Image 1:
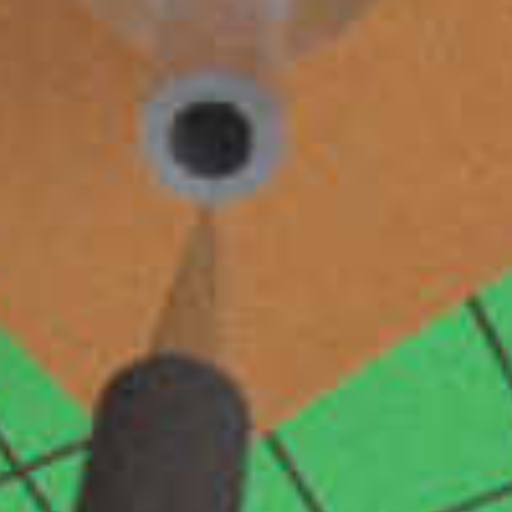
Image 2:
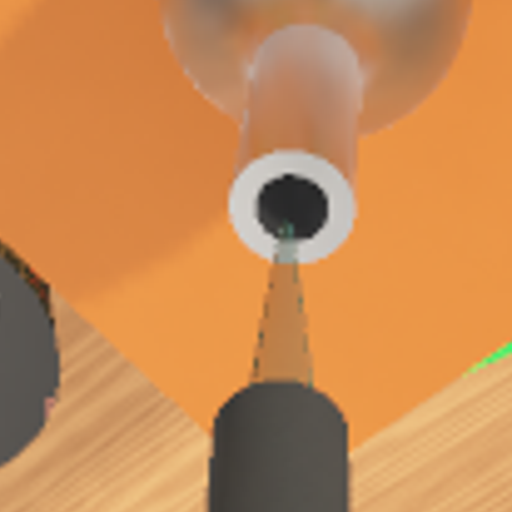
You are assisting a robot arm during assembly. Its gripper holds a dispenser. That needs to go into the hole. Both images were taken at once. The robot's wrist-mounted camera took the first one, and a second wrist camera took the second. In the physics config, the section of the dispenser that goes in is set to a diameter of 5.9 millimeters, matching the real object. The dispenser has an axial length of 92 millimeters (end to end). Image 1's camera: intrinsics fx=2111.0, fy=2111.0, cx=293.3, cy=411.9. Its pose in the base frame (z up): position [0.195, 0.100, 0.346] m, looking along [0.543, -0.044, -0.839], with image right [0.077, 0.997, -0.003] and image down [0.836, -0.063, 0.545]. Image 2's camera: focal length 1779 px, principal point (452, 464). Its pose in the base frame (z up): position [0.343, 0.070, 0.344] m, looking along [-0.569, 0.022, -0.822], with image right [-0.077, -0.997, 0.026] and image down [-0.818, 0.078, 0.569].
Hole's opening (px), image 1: (211, 139)
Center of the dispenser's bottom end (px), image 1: (208, 209)
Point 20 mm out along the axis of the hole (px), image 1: (201, 259)
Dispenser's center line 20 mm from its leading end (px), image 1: (188, 332)
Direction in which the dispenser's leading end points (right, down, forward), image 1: [0.04, -0.51, 0.86]
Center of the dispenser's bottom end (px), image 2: (286, 228)
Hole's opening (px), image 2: (292, 208)
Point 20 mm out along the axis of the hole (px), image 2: (281, 314)
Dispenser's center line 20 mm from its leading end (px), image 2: (282, 348)
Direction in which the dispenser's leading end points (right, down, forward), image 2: [-0.06, -0.60, 0.80]
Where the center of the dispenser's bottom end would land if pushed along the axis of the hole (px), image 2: (290, 188)
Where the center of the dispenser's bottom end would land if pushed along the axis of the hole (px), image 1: (212, 163)
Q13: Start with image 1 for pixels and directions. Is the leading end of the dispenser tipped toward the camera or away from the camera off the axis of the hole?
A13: Away
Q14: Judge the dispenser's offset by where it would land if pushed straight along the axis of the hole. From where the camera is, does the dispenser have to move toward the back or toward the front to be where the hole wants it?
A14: front
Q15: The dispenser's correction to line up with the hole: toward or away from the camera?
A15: Toward
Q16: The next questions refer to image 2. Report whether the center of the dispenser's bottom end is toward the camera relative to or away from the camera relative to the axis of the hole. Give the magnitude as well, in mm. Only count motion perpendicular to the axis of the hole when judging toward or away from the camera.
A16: Toward, 2 mm
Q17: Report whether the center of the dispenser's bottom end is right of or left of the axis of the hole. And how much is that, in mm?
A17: 0 mm
